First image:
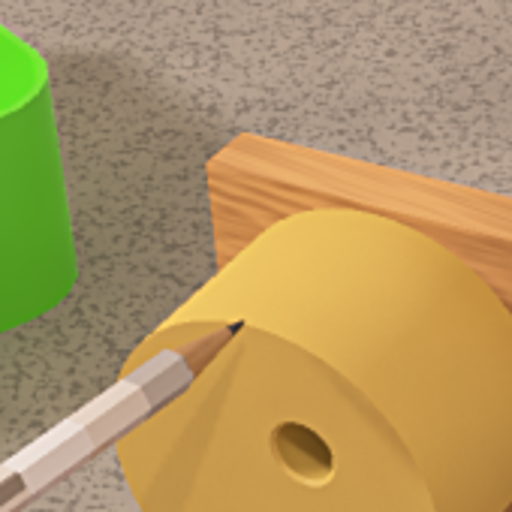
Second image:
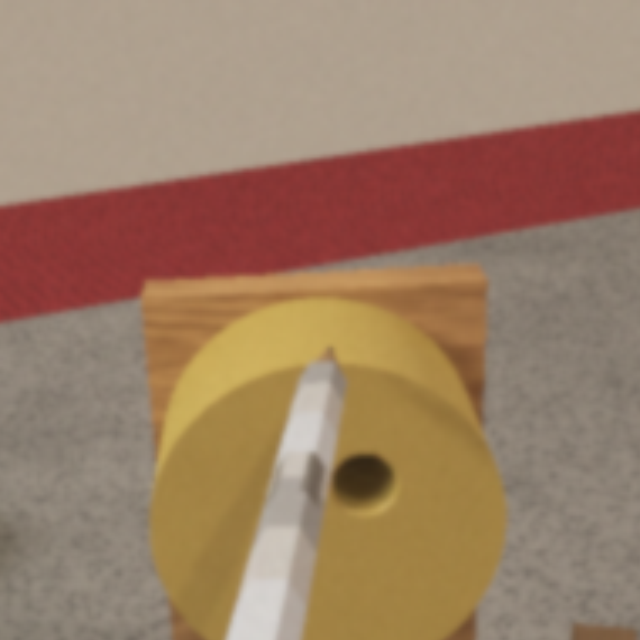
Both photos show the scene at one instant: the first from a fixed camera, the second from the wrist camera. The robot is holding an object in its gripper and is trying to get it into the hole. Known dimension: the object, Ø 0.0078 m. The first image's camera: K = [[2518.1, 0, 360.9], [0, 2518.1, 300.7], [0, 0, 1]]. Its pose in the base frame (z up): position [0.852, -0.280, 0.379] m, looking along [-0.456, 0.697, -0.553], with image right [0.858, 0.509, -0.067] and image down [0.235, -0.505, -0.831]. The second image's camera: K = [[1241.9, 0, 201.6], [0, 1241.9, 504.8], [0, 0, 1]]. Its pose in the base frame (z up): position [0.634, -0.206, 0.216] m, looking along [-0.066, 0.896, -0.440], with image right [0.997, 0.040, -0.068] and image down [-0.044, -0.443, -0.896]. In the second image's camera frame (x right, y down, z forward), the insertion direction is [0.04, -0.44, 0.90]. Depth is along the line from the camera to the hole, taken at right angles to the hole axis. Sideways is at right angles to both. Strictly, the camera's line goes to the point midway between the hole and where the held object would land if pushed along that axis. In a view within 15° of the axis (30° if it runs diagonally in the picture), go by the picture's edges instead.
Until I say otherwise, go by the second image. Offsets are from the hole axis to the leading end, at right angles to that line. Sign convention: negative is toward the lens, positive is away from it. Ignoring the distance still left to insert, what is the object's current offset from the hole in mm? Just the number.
-29.7

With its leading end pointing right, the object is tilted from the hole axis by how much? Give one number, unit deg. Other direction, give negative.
6.8

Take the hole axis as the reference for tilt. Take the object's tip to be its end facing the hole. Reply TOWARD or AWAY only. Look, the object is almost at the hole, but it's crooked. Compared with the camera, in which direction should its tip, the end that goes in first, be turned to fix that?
TOWARD

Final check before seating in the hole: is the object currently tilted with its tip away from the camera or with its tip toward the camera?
It is tilted with its tip 2.3° away from the camera.
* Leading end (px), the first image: (243, 321)
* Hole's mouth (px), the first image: (302, 454)
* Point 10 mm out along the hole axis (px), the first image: (271, 486)
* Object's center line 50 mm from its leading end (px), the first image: (36, 469)
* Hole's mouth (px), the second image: (364, 484)
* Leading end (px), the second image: (330, 348)
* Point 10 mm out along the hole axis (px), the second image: (368, 508)
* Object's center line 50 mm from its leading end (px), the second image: (305, 459)
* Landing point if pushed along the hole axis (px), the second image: (329, 340)
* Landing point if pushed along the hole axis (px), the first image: (258, 307)
